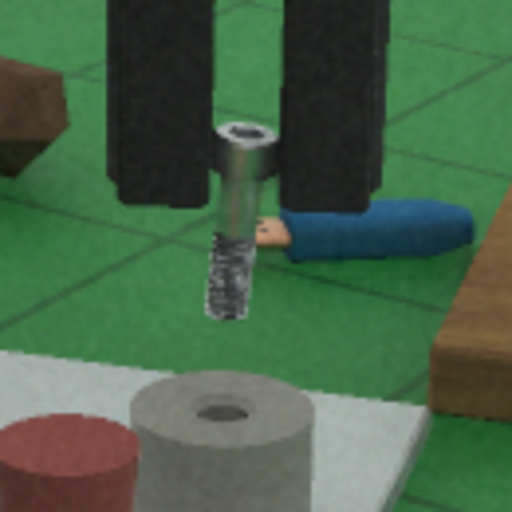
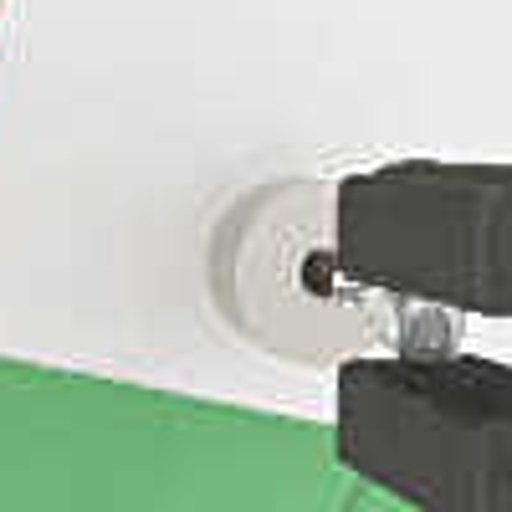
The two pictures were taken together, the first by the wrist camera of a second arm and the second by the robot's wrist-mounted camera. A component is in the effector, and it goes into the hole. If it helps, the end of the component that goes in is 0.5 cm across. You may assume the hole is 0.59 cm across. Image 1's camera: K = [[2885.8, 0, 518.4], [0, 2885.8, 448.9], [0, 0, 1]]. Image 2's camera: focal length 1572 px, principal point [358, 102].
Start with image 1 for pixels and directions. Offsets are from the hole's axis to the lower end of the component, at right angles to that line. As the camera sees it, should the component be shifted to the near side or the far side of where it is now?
the far side

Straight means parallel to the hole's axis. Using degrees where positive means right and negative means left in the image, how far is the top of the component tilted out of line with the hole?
5°

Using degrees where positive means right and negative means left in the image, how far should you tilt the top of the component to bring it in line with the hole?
-5°

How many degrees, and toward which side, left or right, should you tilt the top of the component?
5 degrees, left
